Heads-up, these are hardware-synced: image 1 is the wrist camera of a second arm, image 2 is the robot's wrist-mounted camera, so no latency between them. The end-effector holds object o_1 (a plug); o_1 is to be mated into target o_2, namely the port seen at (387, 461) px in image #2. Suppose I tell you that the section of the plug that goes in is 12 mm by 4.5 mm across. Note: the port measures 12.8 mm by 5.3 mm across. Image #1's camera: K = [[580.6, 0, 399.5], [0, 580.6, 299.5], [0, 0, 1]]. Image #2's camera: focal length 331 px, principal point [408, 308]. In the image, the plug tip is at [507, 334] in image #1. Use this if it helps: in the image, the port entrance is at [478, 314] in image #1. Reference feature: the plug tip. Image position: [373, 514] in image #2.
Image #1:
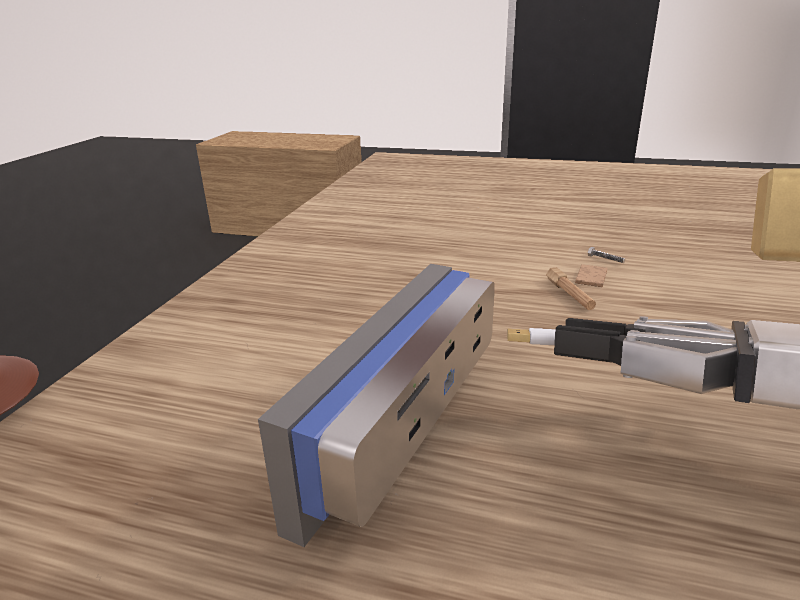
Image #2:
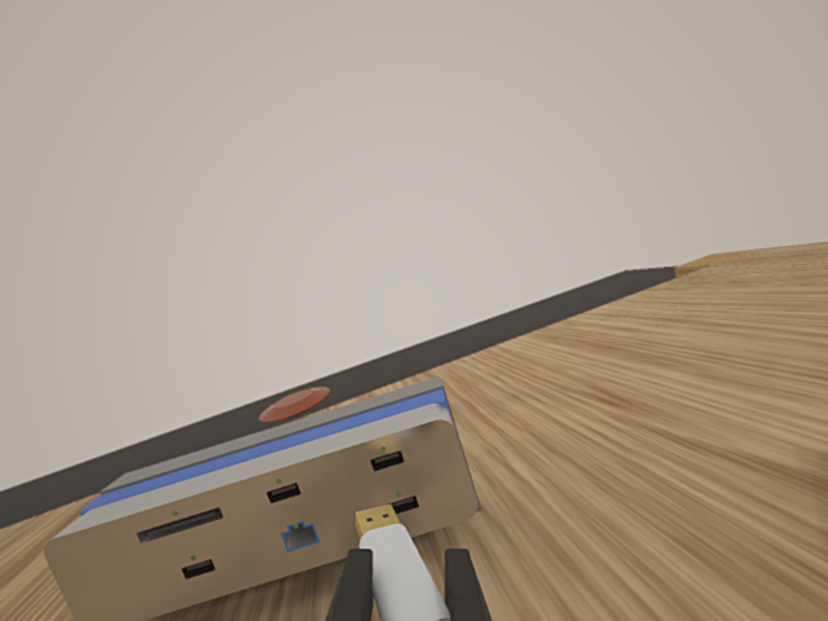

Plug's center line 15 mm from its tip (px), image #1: [535, 336]
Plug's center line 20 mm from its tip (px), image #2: [390, 557]
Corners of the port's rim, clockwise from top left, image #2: [369, 459], [401, 450], [405, 462], [373, 471]
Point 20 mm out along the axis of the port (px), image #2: [385, 494]
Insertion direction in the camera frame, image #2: [-0.03, -0.10, 0.99]
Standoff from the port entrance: 19.5 mm
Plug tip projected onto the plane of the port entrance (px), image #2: [377, 478]
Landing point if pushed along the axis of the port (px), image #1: [474, 327]
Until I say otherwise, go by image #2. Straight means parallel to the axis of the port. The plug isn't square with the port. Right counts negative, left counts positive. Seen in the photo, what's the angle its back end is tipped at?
-18°
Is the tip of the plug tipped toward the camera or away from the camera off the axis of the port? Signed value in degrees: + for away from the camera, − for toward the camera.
7
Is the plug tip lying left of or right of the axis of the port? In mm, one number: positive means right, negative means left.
-3.4
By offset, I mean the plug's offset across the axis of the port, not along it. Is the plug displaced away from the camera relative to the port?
Yes
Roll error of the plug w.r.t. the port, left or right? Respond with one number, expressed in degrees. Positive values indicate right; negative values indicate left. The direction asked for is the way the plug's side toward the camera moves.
17
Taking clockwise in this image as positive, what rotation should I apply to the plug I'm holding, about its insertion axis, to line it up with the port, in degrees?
-17°
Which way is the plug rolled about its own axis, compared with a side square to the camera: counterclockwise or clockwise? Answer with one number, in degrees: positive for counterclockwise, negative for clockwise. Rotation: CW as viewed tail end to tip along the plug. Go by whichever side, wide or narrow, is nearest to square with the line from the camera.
-20
